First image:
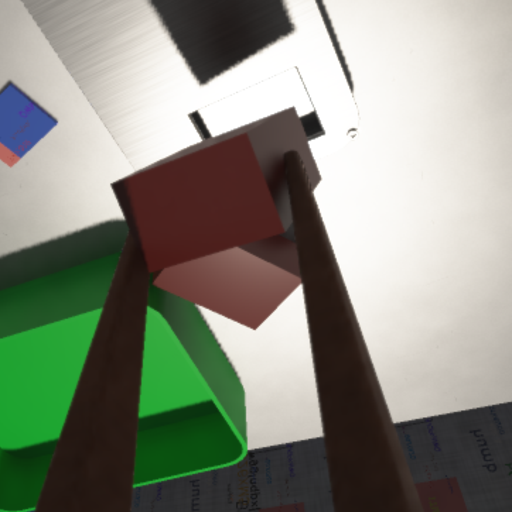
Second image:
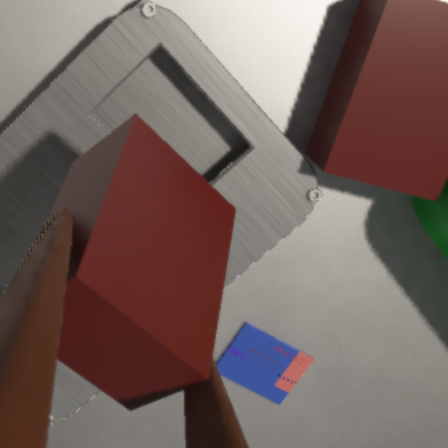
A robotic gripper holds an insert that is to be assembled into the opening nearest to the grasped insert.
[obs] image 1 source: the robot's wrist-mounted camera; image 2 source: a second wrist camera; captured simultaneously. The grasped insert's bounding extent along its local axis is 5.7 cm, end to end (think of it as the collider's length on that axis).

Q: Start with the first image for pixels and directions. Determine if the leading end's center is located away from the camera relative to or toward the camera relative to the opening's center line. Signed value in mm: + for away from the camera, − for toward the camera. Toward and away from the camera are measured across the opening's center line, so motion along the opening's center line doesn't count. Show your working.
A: Leading end at (253, 161), opening at (257, 124)
Gap along the axis ≈ 42.0 mm
Pushed straight in, it lands at (248, 105)
Its miss has a component of 20.2 px toward the camera
Scale that way ≈ 2.29 px/mm
Offset = 20.2 / 2.29 = 8.8 mm
Final answer: -8.8
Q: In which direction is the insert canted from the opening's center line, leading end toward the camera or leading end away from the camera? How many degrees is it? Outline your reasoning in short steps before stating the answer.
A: Leading end at (253, 161)
50 mm back along its center line: (203, 200)
If it were straight, that would be at (263, 261)
The difference has a component of 54.3 px toward the camera
At about 3.04 px/mm, that's 54.3 / 3.04 = 17.9 mm
Its tail end leans asin(17.9 / 50) = 21° that way, so its leading end points away from the camera
Final answer: Away, 21°
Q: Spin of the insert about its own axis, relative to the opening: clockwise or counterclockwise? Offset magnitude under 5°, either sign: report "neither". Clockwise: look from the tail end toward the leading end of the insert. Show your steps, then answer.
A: Across its leading end, its midline runs from (239, 126) to (267, 197)
Matched to the opening, that would run from (239, 126) to (267, 197)
So it's rolled about 0°
Final answer: neither
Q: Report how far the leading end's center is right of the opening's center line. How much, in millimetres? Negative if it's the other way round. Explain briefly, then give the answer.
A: Leading end at (253, 161), opening at (257, 124)
Gap along the axis ≈ 42.0 mm
Pushed straight in, it lands at (248, 105)
Its miss has a component of 7.2 px left
Scale that way ≈ 2.57 px/mm
Offset = 7.2 / 2.57 = 2.8 mm
Final answer: -2.8
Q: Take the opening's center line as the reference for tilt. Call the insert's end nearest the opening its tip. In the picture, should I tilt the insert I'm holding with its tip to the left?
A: Yes
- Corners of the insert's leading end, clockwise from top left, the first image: (188, 145), (294, 105), (322, 179), (216, 213)
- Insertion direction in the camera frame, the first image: [0.00, -0.58, 0.81]
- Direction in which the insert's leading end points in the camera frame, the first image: [0.31, -0.26, 0.91]
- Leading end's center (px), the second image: (154, 185)
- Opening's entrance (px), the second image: (171, 131)
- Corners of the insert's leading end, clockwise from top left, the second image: (72, 162), (135, 113), (236, 208), (170, 246)
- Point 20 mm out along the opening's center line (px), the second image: (175, 144)
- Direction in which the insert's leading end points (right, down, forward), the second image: [0.20, -0.70, 0.69]
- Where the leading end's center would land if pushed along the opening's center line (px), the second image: (150, 150)
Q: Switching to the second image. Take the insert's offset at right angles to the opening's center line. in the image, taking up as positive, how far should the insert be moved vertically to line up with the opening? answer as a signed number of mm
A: +6.3 mm
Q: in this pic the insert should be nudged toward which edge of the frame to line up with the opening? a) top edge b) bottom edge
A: a
